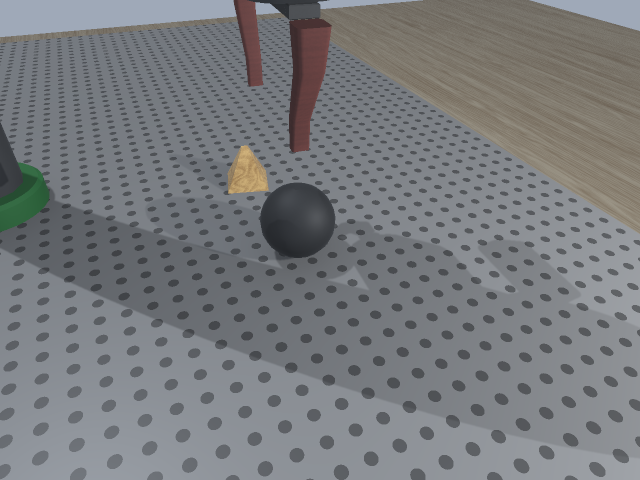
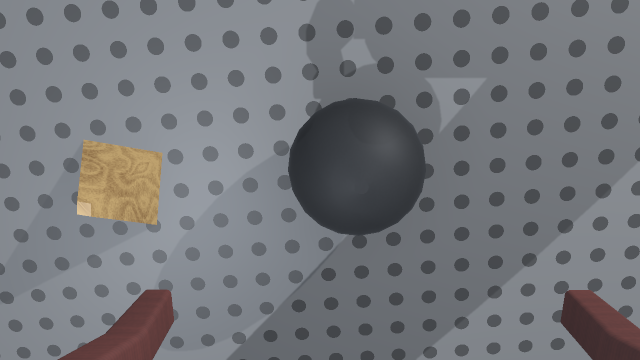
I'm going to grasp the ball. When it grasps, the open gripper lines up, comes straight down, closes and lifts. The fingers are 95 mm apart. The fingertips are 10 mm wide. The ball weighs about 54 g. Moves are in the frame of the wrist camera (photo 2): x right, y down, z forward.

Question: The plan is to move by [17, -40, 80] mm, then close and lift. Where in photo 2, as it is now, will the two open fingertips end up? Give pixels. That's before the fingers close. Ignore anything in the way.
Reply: [274, 158] and [504, 158]

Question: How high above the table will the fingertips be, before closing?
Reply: 24 mm

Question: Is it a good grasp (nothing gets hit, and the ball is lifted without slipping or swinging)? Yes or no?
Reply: Yes

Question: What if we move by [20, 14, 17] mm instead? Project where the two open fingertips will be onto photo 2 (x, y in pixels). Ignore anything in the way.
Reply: [263, 340] and [602, 341]

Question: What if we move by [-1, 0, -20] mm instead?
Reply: [136, 333] and [608, 335]

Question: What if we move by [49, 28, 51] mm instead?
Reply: [355, 347] and [625, 347]

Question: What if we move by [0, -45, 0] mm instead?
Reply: [172, 124] and [562, 123]

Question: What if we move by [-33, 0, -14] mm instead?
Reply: [0, 324] and [442, 325]

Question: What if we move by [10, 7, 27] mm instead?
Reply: [234, 304] and [549, 305]

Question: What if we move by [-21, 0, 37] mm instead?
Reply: [142, 276] and [436, 276]
